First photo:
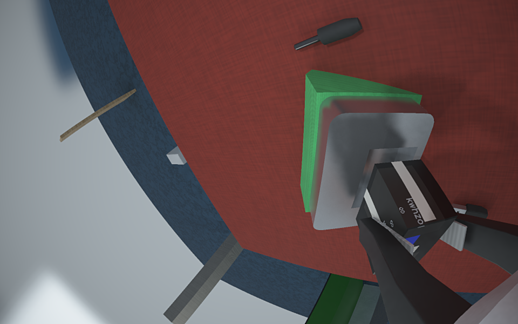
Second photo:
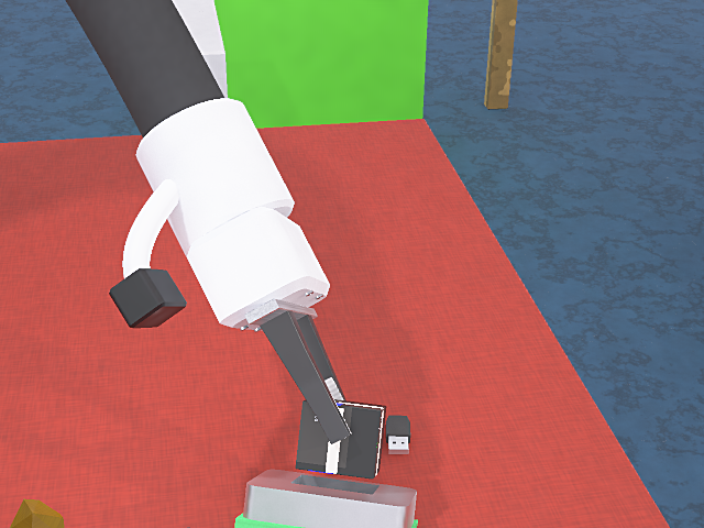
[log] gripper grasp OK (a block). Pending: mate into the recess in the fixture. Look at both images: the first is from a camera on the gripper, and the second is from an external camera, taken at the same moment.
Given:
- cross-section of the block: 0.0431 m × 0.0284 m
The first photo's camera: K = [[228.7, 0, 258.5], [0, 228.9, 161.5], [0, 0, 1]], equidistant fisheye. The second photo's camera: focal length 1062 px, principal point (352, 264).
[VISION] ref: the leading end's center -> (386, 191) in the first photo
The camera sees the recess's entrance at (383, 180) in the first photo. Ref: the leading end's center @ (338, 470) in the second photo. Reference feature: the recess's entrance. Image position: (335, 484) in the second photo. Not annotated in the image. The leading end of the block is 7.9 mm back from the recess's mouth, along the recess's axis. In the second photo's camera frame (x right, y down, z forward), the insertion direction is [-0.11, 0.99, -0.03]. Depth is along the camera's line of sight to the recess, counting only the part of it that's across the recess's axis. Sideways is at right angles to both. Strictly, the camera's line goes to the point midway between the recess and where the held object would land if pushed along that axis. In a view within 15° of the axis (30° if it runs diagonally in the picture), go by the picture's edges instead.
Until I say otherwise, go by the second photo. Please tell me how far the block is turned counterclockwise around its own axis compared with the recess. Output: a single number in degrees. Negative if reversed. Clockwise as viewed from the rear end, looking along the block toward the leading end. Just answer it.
1
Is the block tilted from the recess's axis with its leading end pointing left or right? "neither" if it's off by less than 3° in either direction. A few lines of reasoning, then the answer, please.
Leading end at (338, 470)
30 mm back along its center line: (344, 416)
If it were straight, that would be at (344, 416)
The difference has a component of 0.1 px left
At about 1.8 px/mm, that's 0.1 / 1.8 = 0.1 mm
Its rear end leans asin(0.1 / 30) = 0° that way
Answer: neither
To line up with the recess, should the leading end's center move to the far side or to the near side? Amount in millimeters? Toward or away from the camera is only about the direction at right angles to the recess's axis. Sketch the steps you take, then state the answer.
The second photo: leading end at (338, 470), recess at (335, 484)
The first photo: leading end at (386, 191), recess at (383, 180)
Let g be the gap along the axis, d the offset away from the second photo's camera, and s the offset to the right in the second photo
s ≈ 0.3 mm
In the second photo it looks 7.6 mm out along the axis: 0.98 g + 0.17 d = 7.6
In the first photo it looks -1.2 mm across the axis (right is positive): 0.88 d - 0.47 s = -1.2
Solving: g = 8.0 mm, d = -1.2 mm
Answer: 1.2 mm to the far side
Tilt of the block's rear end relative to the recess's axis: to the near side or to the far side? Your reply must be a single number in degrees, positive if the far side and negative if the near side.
0
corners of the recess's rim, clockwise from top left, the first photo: (369, 149), (417, 146), (392, 202), (351, 208)
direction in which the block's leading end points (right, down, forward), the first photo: [-0.02, -0.64, 0.77]
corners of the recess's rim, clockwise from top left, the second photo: (290, 482), (301, 474), (379, 485), (372, 494)
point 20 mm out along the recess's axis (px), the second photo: (339, 448)
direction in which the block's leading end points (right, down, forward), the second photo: [-0.11, 0.99, -0.03]
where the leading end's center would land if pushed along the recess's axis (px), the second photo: (336, 484)
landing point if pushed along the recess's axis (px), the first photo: (381, 180)
